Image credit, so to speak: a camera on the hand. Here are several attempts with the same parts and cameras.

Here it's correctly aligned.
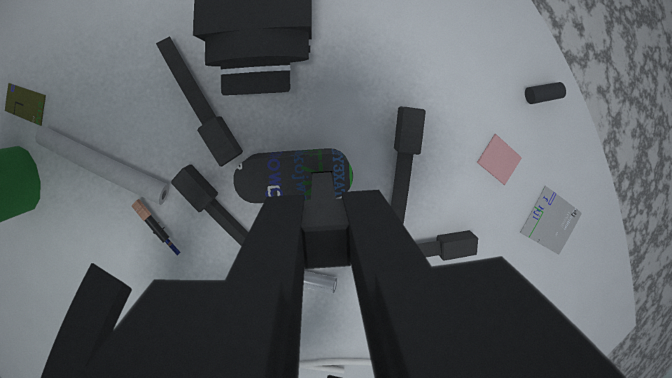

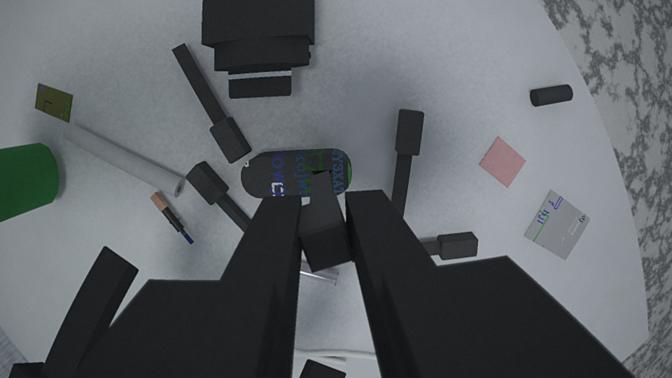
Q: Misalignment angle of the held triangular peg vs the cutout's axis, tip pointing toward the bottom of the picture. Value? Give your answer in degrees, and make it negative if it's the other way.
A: +0.6
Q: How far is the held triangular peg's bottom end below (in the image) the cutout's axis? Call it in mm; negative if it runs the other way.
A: -1.7
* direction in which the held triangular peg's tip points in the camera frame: [-0.06, -0.26, 0.96]

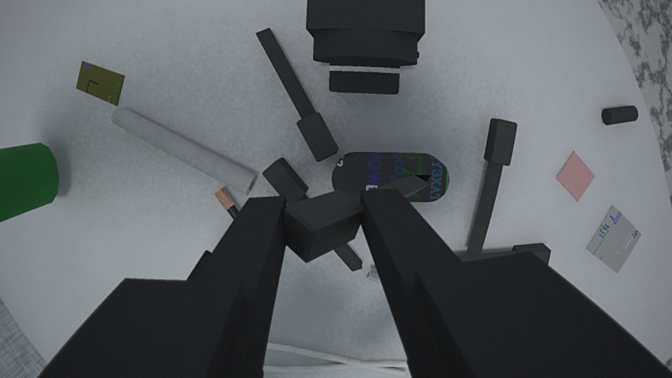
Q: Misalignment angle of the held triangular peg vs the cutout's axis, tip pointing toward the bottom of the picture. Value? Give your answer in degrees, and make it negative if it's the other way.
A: +0.1
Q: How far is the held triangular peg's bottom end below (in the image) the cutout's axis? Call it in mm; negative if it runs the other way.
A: -1.4
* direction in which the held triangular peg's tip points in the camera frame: [0.64, -0.19, 0.75]

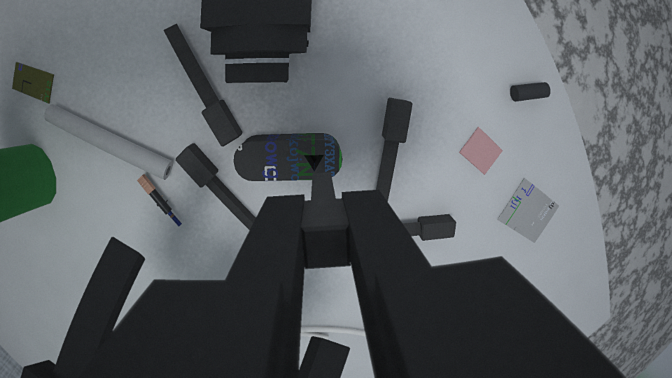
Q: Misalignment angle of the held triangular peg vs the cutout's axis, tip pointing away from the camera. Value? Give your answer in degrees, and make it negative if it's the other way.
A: +5.2
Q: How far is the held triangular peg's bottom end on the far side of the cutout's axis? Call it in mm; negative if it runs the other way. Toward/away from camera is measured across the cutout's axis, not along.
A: +4.3
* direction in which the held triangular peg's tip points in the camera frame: [-0.06, -0.26, 0.96]

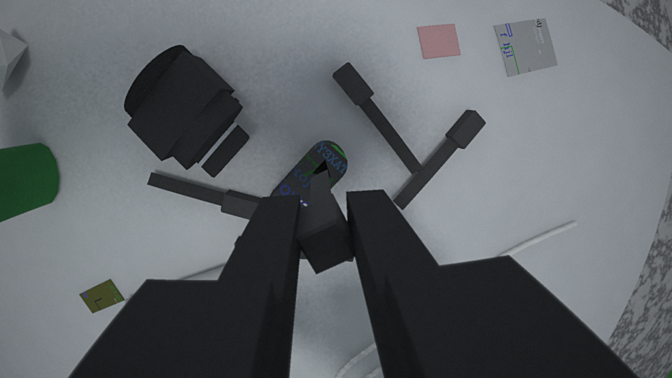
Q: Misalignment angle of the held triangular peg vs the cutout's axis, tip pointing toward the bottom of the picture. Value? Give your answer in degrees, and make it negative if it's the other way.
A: 0.0
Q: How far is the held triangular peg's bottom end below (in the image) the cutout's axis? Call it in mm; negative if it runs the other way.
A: -1.3
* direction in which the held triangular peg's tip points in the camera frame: [-0.06, -0.26, 0.96]

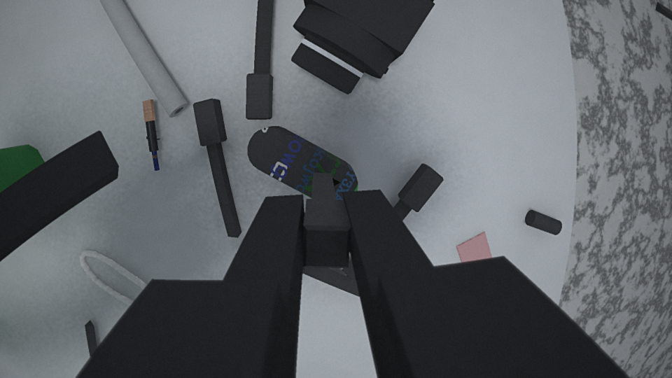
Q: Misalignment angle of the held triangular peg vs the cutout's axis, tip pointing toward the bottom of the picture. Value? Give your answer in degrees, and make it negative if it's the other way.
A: -1.8
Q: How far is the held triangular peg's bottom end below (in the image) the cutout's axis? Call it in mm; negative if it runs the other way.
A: -3.3
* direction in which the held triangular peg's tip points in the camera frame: [-0.06, -0.26, 0.96]

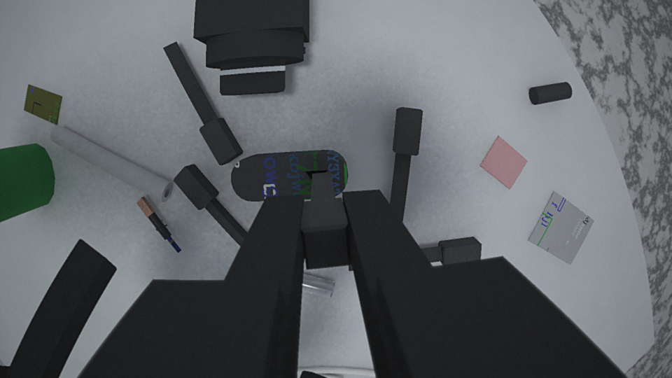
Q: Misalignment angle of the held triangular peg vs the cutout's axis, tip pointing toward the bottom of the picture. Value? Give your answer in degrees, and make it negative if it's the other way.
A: -3.4
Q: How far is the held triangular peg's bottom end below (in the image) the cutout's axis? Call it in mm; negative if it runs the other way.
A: +0.4
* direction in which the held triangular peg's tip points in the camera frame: [-0.06, -0.26, 0.96]

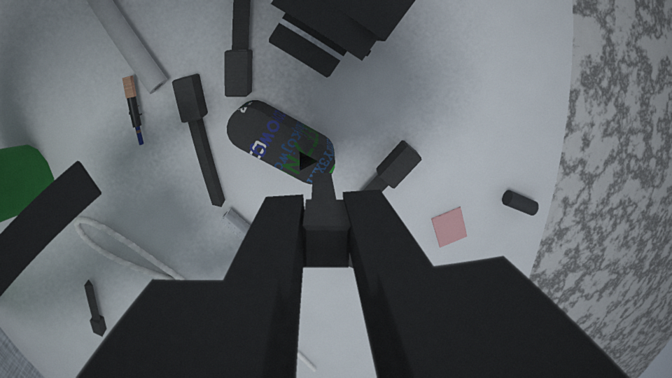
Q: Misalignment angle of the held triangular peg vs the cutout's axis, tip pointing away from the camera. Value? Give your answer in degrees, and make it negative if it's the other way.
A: +11.5
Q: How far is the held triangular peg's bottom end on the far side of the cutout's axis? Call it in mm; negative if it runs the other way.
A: +4.8
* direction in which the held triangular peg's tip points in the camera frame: [-0.06, -0.26, 0.96]
